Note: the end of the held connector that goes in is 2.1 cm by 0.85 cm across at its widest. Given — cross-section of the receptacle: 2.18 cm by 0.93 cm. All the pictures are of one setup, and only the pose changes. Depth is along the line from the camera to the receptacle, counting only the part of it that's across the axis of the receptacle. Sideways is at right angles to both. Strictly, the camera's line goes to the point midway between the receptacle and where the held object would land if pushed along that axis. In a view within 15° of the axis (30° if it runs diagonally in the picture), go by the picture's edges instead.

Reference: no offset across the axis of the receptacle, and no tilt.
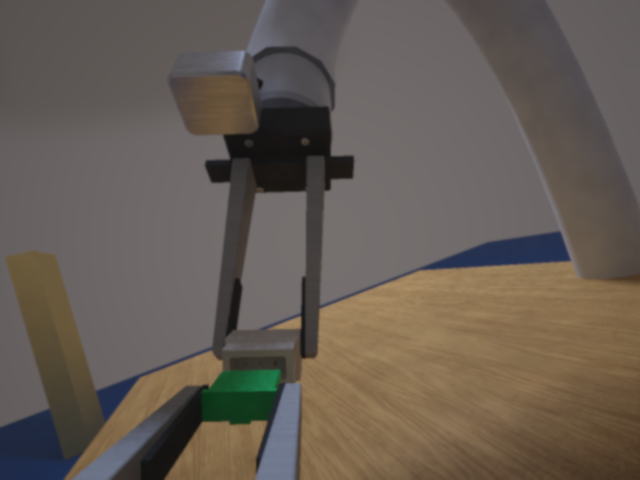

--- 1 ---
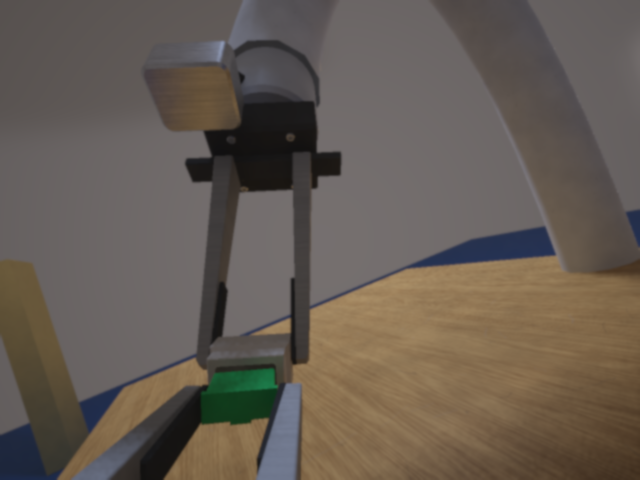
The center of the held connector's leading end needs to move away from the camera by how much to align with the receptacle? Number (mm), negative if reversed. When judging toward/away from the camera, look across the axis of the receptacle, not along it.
-0.2
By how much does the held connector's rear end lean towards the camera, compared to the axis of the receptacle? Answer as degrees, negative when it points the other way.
3
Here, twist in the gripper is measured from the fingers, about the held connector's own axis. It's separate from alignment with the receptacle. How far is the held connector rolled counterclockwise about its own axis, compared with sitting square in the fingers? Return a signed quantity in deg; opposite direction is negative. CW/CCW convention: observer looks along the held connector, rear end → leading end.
0
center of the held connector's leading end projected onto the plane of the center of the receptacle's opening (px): (246, 378)
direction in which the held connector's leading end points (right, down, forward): [-0.14, 0.00, 0.99]

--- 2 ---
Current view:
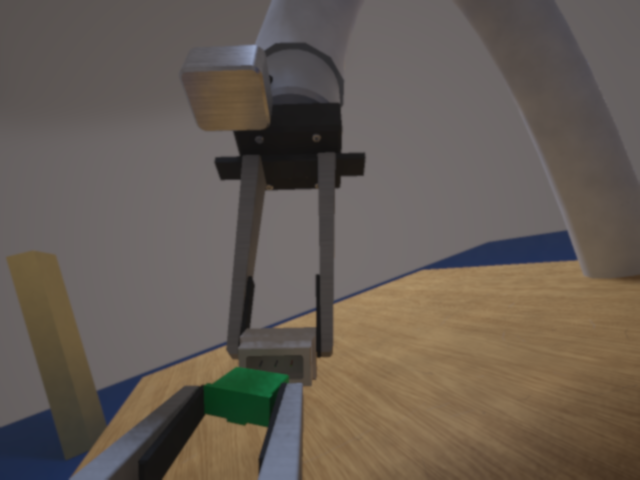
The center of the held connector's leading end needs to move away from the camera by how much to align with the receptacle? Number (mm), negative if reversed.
-2.4
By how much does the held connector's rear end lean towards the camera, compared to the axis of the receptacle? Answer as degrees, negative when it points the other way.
-7
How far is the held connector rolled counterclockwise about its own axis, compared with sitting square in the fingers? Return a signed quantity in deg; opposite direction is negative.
-3
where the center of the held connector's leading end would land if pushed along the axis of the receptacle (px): (266, 371)
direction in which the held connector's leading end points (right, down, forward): [0.30, -0.02, 0.96]

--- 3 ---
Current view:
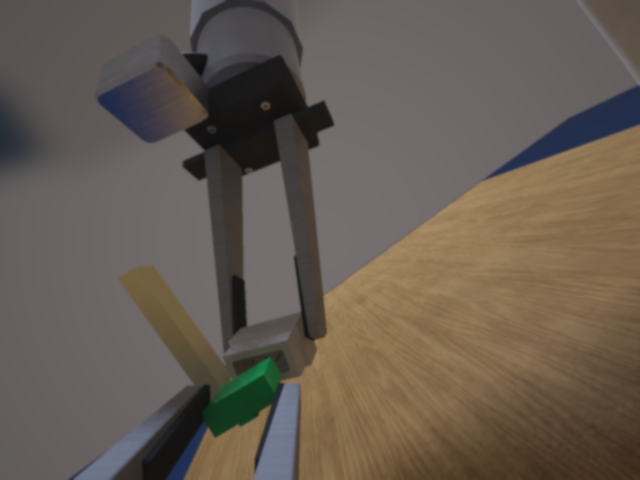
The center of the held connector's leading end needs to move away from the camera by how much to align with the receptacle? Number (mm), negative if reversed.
-0.1
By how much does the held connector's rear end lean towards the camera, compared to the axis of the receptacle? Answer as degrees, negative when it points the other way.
14
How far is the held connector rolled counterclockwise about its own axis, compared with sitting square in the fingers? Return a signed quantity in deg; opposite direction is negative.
30
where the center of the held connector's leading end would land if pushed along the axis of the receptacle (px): (260, 366)
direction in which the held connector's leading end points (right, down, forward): [0.01, -0.01, 1.00]

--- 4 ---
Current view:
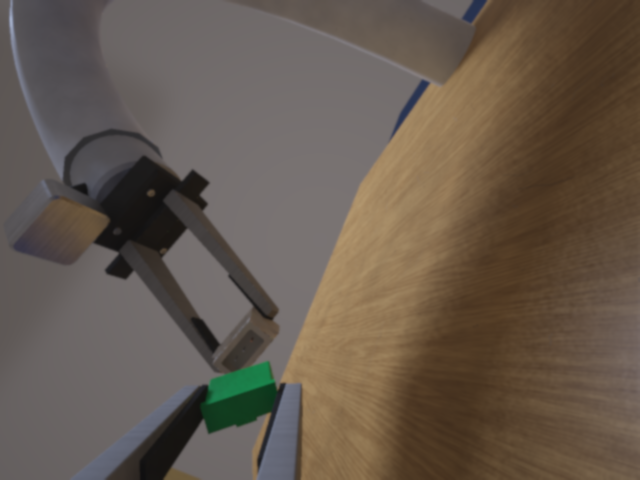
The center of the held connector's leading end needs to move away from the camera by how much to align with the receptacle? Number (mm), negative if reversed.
8.1
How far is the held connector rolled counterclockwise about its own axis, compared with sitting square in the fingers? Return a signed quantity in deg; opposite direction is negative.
12
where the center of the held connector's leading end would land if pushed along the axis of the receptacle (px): (256, 338)
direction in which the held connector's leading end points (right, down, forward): [-0.21, -0.07, 0.97]

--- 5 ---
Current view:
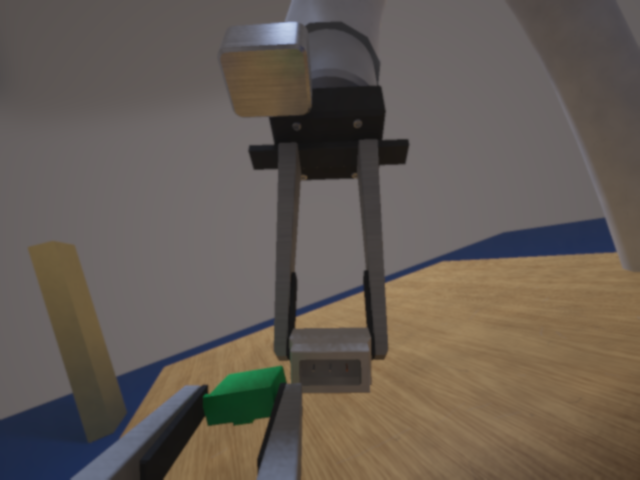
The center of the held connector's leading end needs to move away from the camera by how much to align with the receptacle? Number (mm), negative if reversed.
-9.7
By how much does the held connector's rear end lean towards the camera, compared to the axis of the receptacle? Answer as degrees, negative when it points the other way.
-2
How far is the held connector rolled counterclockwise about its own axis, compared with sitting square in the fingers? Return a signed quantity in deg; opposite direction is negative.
11
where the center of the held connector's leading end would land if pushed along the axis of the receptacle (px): (258, 379)
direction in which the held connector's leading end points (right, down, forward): [0.16, -0.04, 0.99]

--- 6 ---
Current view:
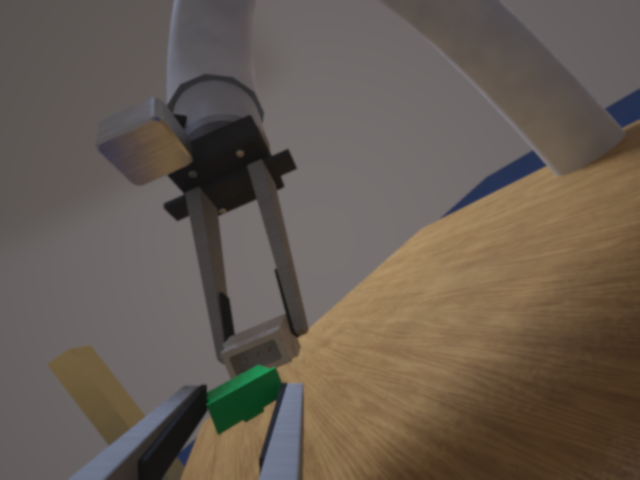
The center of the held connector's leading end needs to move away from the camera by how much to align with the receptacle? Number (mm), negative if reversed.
-0.3
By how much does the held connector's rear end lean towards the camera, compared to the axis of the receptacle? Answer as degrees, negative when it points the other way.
27
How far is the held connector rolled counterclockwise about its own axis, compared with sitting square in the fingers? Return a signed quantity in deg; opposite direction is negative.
23
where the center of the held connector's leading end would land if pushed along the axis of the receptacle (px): (255, 358)
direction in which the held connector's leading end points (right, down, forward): [-0.43, 0.22, 0.88]

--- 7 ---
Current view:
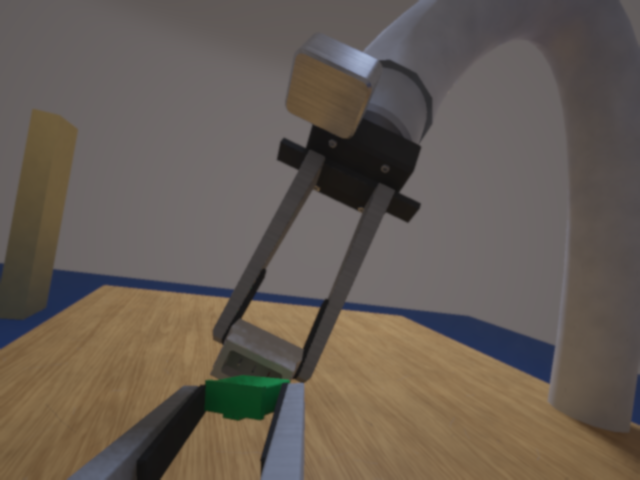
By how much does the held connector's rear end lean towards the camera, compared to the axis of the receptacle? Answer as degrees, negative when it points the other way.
2
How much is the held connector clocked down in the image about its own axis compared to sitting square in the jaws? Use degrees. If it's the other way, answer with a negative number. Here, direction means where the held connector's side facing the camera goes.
2
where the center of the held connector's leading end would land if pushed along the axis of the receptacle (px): (268, 380)
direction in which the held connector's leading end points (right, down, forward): [0.46, 0.22, 0.86]
